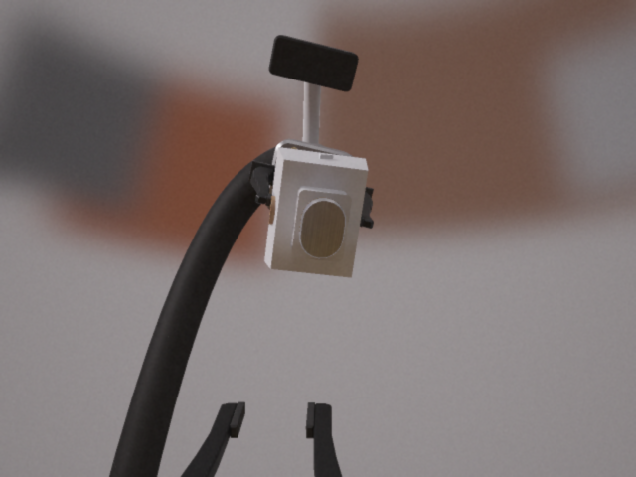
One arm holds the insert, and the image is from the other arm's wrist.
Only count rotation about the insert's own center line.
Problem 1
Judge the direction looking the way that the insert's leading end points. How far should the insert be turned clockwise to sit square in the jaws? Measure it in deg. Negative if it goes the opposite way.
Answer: -6
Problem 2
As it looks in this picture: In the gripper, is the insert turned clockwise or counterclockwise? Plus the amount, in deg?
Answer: 6 degrees counterclockwise
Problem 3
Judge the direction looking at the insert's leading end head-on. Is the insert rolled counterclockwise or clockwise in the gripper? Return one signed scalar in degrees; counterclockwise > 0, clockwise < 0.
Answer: 6
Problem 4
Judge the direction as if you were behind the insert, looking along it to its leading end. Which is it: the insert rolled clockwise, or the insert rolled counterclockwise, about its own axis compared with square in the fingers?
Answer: Clockwise
